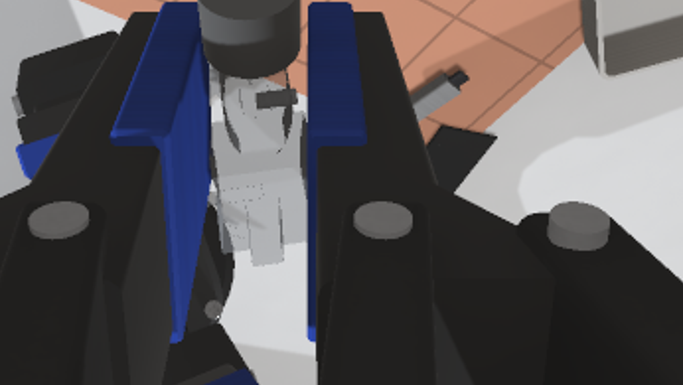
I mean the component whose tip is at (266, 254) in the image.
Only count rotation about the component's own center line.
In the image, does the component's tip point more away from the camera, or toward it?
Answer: Away
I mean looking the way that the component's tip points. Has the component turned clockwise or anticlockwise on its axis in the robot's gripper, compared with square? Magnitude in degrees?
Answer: 9° anticlockwise
